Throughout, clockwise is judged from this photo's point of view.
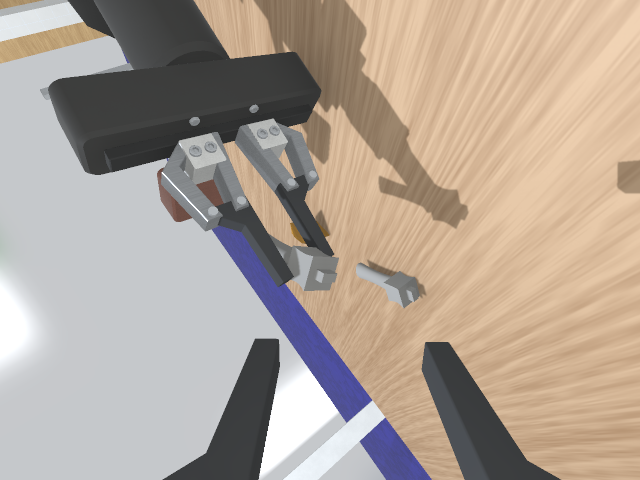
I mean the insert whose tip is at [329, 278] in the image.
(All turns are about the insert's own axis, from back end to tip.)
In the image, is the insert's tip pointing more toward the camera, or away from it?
Toward

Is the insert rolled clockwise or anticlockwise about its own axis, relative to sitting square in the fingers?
Clockwise
